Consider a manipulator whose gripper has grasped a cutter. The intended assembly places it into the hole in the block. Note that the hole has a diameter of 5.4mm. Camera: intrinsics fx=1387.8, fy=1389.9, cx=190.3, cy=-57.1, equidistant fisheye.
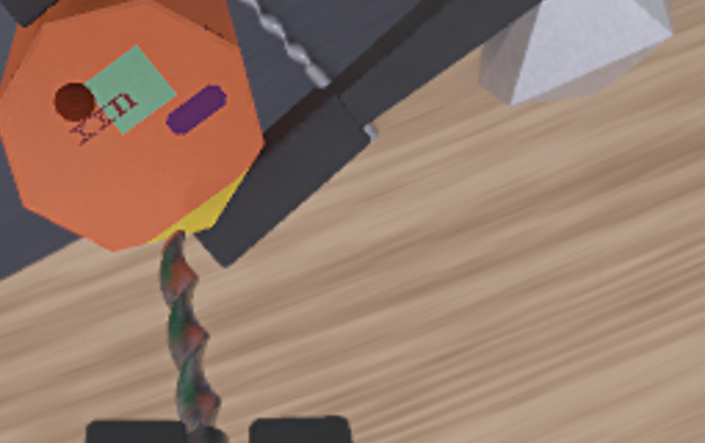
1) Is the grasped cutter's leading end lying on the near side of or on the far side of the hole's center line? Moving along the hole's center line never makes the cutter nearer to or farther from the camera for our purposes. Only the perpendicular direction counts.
far side
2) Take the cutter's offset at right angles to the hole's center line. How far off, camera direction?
15.6 mm too far from the camera.
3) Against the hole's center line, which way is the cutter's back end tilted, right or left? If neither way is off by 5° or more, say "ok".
ok
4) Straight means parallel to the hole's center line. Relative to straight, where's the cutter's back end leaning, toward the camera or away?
It's leaning away from the camera.
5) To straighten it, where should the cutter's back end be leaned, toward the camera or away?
It should be leaned toward the camera.
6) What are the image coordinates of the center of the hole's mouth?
(74, 102)
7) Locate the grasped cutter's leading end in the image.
(173, 244)
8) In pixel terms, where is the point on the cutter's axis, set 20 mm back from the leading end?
(188, 334)
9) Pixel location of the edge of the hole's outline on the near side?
(74, 82)
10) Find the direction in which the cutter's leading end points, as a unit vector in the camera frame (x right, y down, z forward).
[-0.09, -0.32, 0.94]
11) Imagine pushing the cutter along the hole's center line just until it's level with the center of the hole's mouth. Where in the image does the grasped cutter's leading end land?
(171, 213)
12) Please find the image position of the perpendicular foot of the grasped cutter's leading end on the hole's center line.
(72, 128)
